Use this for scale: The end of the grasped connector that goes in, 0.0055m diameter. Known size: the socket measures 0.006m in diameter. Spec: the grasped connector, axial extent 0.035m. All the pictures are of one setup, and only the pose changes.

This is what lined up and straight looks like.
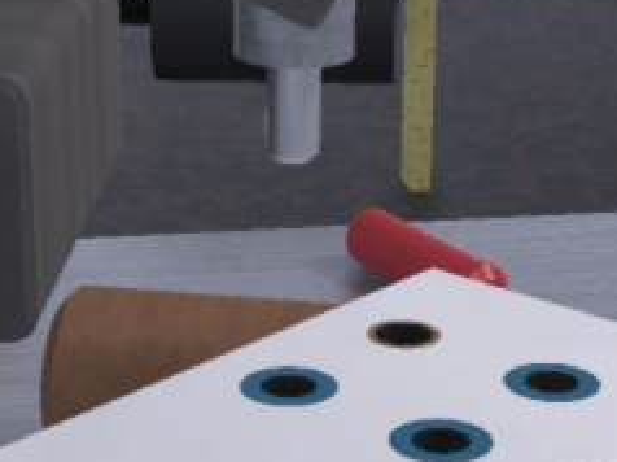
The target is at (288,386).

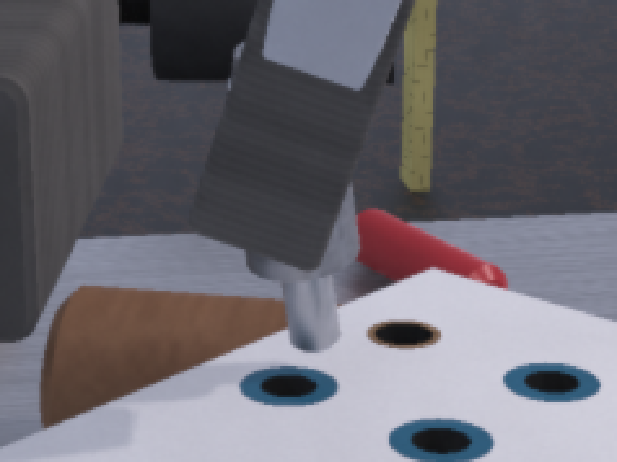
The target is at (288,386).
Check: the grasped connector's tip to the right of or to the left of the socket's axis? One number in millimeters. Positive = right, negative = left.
3
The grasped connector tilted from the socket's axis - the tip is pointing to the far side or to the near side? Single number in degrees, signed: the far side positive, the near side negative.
9
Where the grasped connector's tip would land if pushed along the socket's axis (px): (315,370)

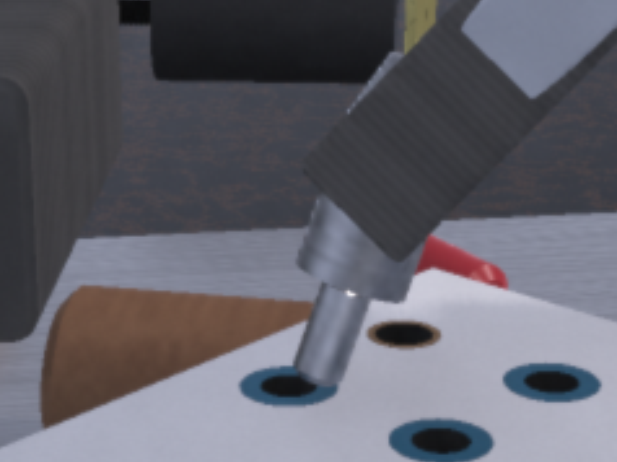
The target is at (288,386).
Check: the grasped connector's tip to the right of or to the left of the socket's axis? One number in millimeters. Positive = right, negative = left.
3
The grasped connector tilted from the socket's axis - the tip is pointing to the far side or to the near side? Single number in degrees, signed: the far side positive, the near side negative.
-8
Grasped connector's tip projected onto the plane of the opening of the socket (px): (314,400)

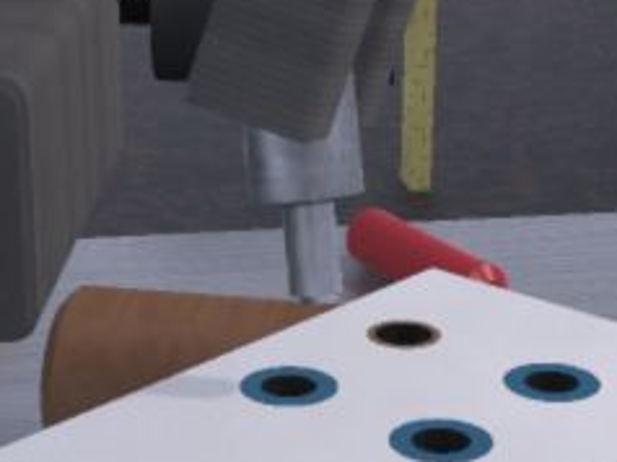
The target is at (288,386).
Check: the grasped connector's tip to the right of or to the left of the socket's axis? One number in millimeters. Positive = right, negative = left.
3
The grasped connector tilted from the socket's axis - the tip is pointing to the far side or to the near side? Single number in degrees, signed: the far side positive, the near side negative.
-14
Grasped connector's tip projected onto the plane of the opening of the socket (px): (314,388)

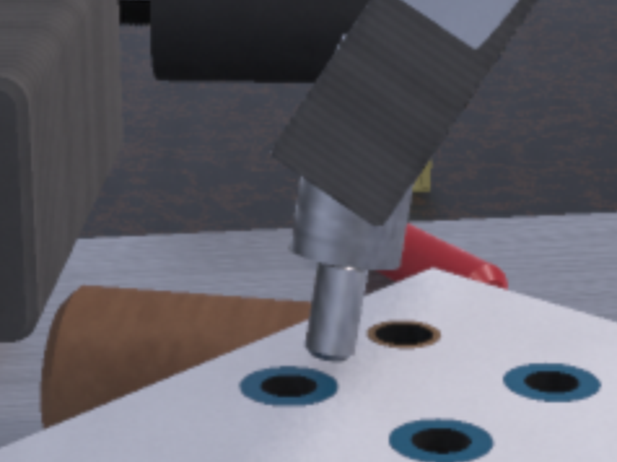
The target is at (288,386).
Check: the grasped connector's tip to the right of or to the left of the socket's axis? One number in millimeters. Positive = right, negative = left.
4
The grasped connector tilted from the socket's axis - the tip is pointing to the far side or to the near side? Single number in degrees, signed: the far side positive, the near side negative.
-10
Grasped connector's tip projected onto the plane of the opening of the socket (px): (328,369)

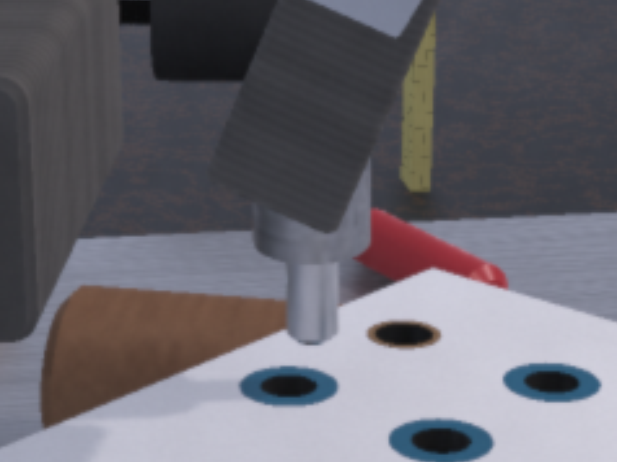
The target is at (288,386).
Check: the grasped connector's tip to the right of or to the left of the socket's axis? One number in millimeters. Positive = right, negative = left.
2
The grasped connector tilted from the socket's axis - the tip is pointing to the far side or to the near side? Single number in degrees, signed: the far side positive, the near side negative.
5
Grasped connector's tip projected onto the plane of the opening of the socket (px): (311,388)

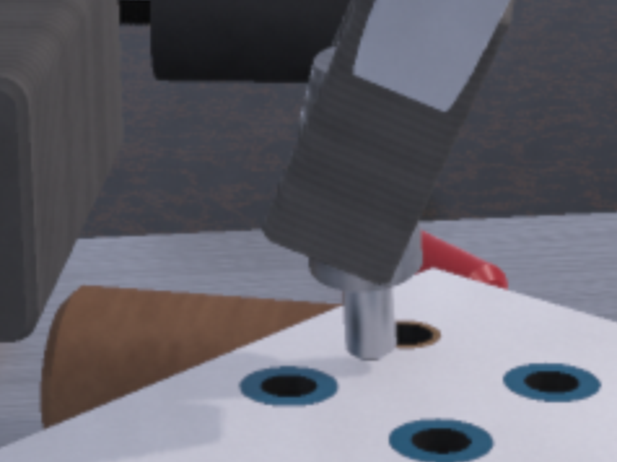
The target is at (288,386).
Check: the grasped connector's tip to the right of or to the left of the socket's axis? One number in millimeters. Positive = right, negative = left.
9
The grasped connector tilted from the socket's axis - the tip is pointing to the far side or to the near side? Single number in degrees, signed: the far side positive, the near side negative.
10
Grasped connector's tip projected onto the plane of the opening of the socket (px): (371,365)

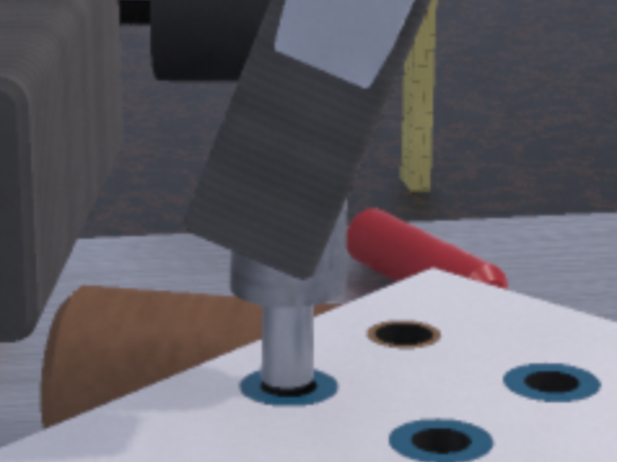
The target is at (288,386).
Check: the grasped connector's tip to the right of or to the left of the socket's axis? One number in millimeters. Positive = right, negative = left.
0
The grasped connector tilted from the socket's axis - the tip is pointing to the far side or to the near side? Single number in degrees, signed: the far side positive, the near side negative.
0
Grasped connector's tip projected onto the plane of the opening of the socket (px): (287,385)
